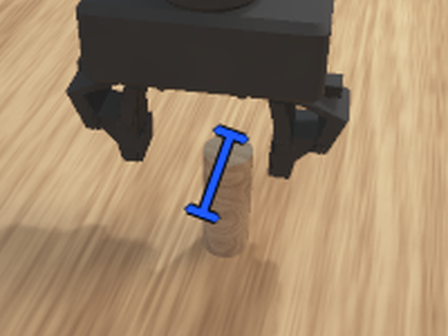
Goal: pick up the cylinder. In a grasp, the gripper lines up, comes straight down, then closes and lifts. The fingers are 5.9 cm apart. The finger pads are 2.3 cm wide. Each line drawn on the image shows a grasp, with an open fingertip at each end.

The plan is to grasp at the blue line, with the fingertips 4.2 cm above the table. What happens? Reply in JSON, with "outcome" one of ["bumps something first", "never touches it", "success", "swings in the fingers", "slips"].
{"outcome": "success"}
